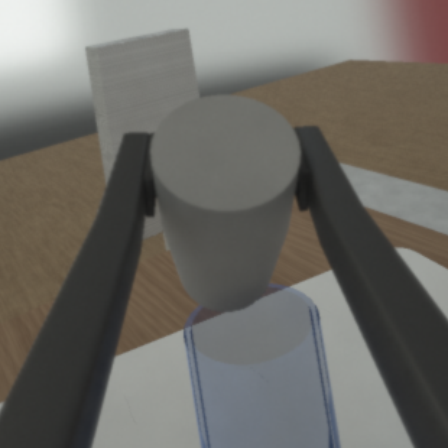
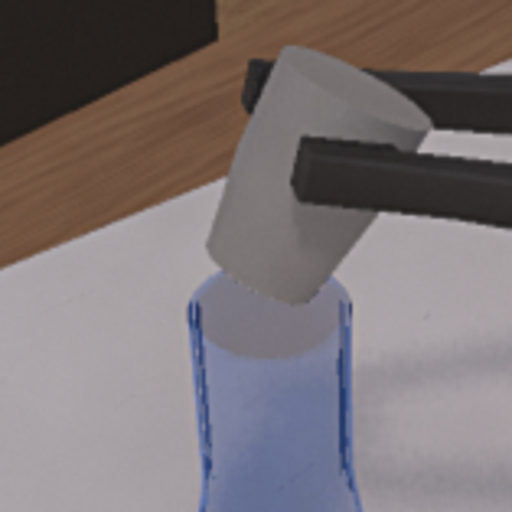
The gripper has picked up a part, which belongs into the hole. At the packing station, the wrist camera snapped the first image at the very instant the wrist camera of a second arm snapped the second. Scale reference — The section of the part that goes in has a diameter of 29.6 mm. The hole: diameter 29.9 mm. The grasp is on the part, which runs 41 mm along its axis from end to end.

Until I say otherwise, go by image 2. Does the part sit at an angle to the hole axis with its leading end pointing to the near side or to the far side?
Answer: near side
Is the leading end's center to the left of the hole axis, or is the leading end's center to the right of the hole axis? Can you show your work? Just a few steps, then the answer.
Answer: Leading end at (259, 269), hole at (269, 308)
Gap along the axis ≈ 13.4 mm
Pushed straight in, it lands at (262, 323)
Its miss has a component of 7.2 px left
Scale that way ≈ 5.0 px/mm
Offset = 7.2 / 5.0 = 1.4 mm
So: left
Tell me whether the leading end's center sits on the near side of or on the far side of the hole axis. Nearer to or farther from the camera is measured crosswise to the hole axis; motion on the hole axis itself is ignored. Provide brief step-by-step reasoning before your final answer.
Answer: Image 2: leading end at (259, 269), hole at (269, 308)
Image 1: leading end at (224, 263), hole at (250, 321)
Let g be the gap along the axis, d the offset away from image 2's camera, and s the offset to the right in image 2
s ≈ -1.4 mm
In image 2 it looks 7.6 mm out along the axis: 0.77 g + 0.63 d = 7.6
In image 1 it looks -4.1 mm across the axis (right is positive): 0.98 d - 0.2 s = -4.1
Solving: g = 13.5 mm, d = -4.5 mm
So: near side
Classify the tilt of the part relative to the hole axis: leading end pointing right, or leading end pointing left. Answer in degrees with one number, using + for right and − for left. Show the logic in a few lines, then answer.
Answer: Leading end at (259, 269)
30 mm back along its center line: (330, 137)
If it were straight, that would be at (252, 139)
The difference has a component of 78.8 px right
At about 5.39 px/mm, that's 78.8 / 5.39 = 14.6 mm
Its top leans asin(14.6 / 30) = 29° that way, so its leading end points left
So: -29
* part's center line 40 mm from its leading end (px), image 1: (225, 149)
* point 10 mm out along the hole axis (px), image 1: (244, 280)
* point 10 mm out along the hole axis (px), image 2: (267, 269)
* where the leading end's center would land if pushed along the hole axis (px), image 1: (233, 318)
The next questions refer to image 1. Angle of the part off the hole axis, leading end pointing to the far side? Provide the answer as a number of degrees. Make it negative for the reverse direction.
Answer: 32
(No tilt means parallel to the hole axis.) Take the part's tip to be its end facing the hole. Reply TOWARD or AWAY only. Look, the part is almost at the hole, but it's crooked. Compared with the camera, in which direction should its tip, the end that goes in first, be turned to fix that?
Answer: TOWARD
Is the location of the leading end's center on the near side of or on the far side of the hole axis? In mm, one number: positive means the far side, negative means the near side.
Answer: 2.4
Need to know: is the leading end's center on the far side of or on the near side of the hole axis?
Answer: far side
